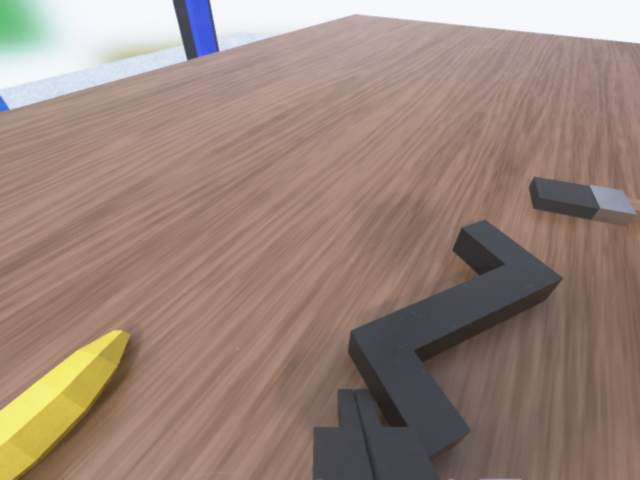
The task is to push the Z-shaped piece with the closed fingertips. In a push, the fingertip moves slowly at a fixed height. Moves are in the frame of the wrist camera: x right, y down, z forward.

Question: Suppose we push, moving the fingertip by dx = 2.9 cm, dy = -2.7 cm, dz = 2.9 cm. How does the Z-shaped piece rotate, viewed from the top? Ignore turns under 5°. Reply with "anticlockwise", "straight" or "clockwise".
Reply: clockwise

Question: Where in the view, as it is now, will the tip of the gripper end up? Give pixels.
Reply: [397, 328]

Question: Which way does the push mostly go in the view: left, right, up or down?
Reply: up

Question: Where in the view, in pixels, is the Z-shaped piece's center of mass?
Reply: [459, 313]

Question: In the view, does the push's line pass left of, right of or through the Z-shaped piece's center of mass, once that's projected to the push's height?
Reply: Left of it

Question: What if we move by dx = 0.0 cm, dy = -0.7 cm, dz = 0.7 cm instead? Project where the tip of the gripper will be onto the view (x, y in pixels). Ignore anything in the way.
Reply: [351, 378]
